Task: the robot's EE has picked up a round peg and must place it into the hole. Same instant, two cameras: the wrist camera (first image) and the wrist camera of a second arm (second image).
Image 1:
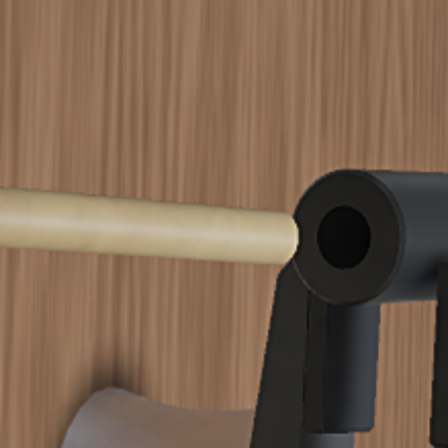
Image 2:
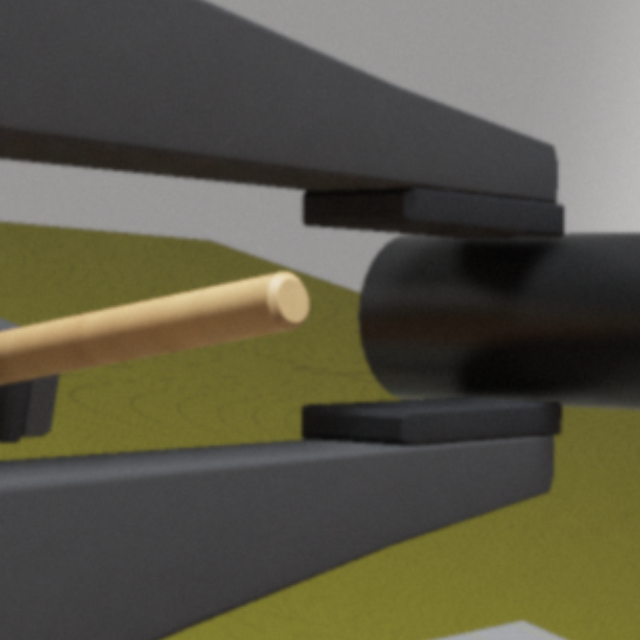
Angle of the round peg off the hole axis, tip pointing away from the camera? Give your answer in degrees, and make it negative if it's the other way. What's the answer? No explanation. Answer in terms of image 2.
-3.3

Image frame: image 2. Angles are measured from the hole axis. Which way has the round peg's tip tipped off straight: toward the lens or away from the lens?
Toward the lens, by 3.3°.

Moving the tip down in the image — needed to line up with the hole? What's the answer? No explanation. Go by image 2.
yes

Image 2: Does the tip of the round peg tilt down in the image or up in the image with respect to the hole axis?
up

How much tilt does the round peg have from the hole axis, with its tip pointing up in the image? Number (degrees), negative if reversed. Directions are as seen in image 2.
8.9
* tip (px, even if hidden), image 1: (283, 238)
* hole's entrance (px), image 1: (343, 237)
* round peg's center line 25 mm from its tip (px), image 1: (51, 220)
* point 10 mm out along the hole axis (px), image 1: (278, 238)
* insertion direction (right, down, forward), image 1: [0.70, -0.02, 0.72]
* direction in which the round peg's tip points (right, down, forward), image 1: [0.80, 0.04, 0.60]
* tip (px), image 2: (293, 300)
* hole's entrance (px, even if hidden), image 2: (406, 317)
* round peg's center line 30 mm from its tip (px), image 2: (42, 350)
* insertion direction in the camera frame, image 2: [0.88, 0.04, -0.47]
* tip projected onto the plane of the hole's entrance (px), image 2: (406, 301)
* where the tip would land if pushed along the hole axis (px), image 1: (354, 237)

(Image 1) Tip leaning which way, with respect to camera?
Toward the camera.

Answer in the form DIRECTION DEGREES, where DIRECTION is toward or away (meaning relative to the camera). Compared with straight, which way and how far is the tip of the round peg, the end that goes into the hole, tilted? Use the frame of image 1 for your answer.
toward 8.8
